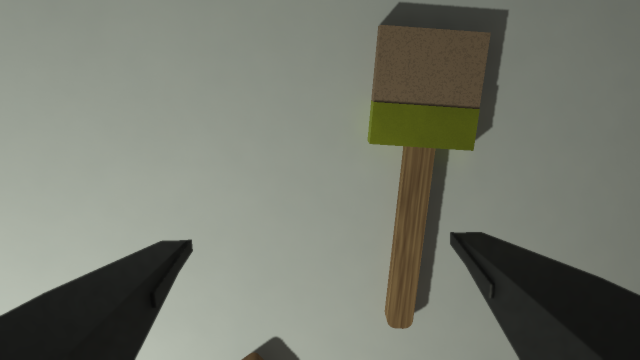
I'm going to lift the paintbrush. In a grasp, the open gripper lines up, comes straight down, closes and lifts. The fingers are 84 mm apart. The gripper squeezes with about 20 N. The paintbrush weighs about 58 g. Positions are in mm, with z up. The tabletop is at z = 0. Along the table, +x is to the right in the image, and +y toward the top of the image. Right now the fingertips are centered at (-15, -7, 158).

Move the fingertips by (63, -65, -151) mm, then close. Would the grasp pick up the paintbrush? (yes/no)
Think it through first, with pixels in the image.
Open fingertips: (350, 249) and (475, 245)
Their height above the table: 7 mm
Way in: clear.
The fingers overlap it by 5 mm from their tips.
Width at the pads: 17 mm
Once gripped, the pads press on it head-on.
Weight: about 58 g
Center of mass: (419, 145), 70 mm horizontally from the middle of where it's gripped
The pads can hold that.
Answer: yes

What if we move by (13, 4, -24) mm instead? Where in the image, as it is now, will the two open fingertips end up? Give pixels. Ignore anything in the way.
(243, 211) and (467, 205)

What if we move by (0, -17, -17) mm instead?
(207, 270) and (434, 263)

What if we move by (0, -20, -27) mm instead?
(213, 266) and (427, 260)
